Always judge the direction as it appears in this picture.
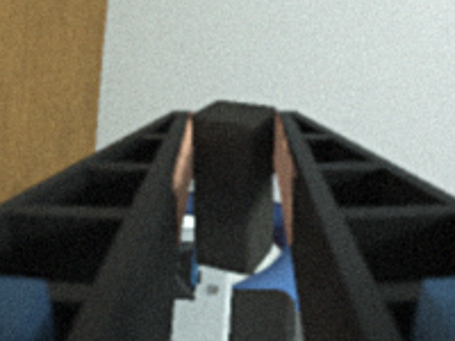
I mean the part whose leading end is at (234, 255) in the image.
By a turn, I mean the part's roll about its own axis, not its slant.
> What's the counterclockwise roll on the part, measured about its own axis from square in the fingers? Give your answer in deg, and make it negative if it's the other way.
-24.4

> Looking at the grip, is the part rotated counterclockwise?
No
